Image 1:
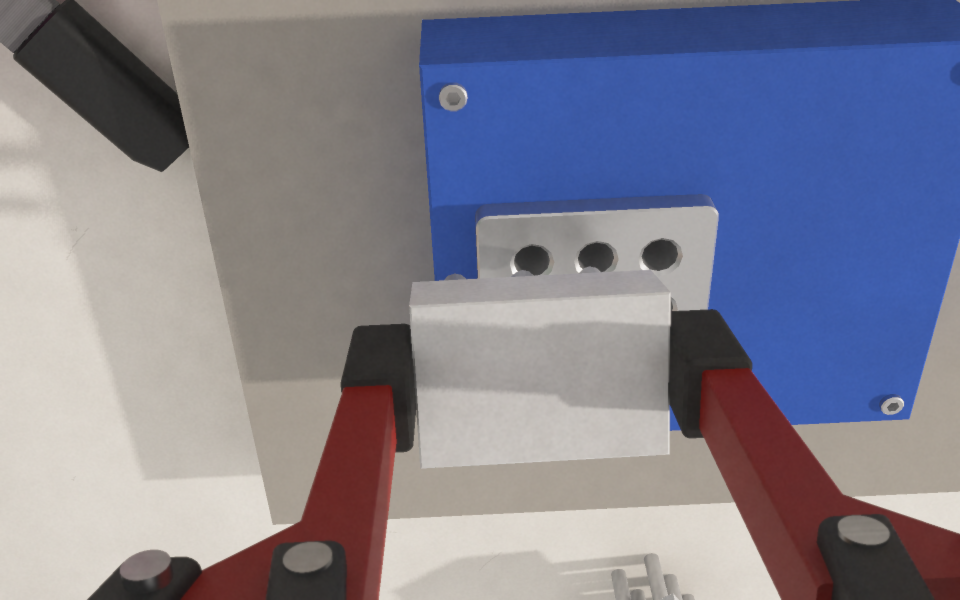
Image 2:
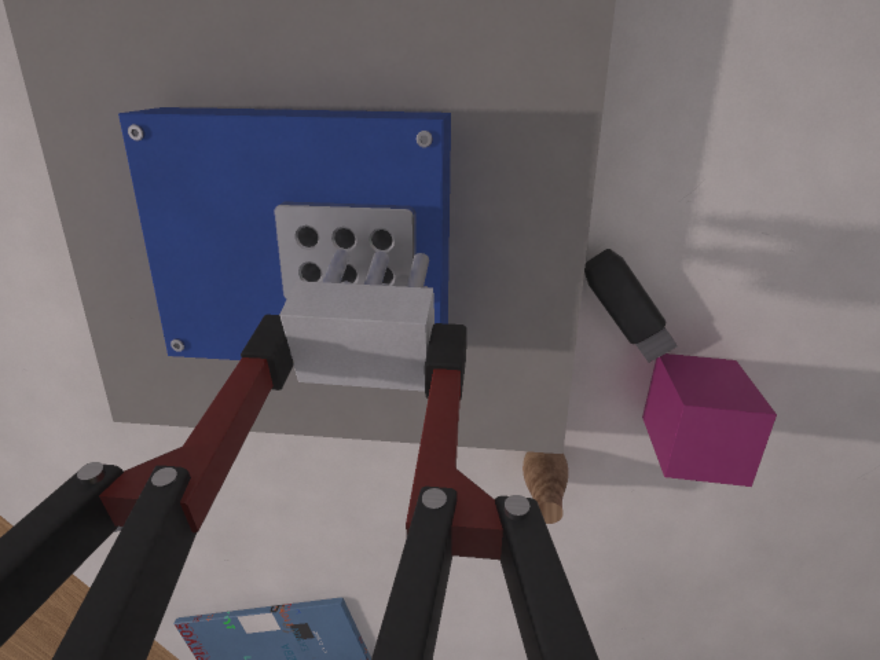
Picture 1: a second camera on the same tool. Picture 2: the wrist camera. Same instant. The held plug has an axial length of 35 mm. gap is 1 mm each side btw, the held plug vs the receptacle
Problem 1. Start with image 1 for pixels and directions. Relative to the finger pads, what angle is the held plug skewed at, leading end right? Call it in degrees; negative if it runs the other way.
-1

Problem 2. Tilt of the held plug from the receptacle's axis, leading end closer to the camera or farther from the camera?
Farther

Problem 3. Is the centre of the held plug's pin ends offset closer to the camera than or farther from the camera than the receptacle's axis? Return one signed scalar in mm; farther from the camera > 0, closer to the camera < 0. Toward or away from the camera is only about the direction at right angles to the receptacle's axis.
-3.7

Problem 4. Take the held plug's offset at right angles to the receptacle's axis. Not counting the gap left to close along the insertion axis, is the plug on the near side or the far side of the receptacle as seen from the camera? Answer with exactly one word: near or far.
near

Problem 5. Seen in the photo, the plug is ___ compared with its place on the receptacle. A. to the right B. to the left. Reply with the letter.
B

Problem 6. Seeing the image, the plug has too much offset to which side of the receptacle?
The left

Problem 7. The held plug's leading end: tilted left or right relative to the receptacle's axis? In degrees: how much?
Left, 4°

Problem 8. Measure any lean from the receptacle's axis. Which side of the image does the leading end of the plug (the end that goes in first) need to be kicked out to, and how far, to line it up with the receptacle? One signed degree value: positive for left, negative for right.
-4°

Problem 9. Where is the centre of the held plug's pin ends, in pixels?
[523, 315]

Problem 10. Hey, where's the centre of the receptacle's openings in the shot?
[595, 287]

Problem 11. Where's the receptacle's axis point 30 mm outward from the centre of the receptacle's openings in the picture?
[619, 386]

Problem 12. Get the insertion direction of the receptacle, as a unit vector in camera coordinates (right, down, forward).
[-0.03, -0.55, 0.83]

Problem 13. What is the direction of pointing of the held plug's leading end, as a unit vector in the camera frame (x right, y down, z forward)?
[-0.03, -0.26, 0.96]

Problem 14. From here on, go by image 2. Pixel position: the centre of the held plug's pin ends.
[383, 273]

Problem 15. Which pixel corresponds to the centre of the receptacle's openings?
[345, 257]

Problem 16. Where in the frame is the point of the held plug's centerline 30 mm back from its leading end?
[361, 341]

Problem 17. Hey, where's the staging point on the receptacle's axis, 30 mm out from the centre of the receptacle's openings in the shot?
[317, 290]

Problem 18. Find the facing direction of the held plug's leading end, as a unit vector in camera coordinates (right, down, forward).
[0.12, -0.68, 0.73]

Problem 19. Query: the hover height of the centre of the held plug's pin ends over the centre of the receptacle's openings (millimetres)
10.2 mm

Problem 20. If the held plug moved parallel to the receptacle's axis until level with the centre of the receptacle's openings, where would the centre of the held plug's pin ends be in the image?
[389, 263]

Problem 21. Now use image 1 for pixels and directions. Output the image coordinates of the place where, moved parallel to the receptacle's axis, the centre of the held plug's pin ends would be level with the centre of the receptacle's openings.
[520, 284]
